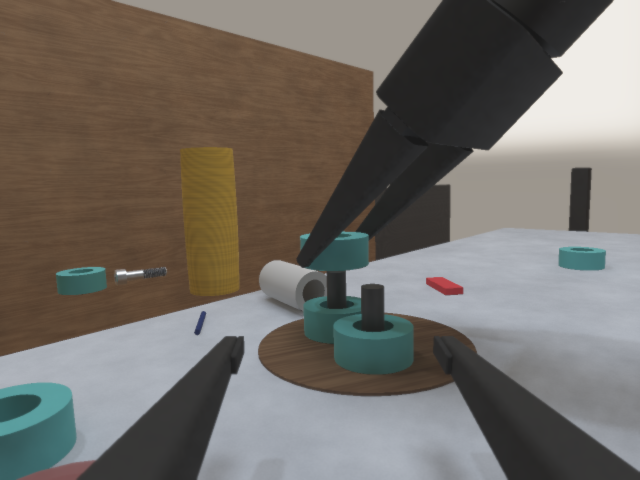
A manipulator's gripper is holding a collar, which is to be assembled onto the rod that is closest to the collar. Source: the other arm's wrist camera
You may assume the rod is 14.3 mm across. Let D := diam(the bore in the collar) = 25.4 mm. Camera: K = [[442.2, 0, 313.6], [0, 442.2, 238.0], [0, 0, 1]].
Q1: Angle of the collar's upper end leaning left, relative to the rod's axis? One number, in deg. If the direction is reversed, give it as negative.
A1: 0

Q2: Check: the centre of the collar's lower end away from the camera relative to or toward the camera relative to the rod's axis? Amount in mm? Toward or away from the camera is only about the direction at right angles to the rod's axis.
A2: Can't tell exactly from this view: probably between 11 mm toward and 4 mm away. I'd look again from closer, or from another side.
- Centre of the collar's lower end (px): [334, 264]
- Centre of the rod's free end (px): [336, 271]
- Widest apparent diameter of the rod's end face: 20 px
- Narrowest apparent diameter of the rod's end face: 4 px
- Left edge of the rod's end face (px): [326, 271]
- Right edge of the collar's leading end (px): [368, 263]
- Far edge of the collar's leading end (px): [334, 258]

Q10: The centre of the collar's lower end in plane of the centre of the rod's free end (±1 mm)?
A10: No
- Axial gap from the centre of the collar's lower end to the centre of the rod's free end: 4 mm
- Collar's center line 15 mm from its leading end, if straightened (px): [334, 244]
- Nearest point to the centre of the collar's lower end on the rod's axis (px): [336, 264]
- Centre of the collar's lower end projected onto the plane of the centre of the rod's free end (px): [334, 270]
